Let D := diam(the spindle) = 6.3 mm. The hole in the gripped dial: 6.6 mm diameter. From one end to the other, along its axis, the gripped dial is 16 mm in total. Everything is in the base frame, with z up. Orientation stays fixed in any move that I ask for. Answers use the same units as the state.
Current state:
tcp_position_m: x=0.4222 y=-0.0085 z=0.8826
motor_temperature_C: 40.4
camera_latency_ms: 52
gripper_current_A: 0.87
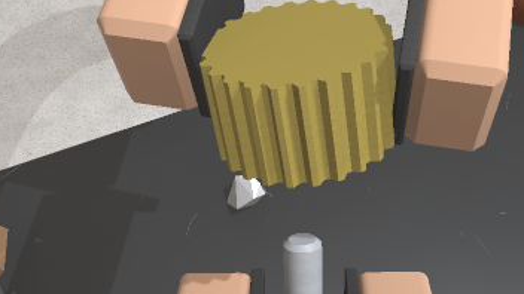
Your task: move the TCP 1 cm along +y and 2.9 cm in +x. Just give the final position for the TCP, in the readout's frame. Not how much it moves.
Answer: x=0.4512 y=0.0015 z=0.8826

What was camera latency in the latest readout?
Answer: 52 ms
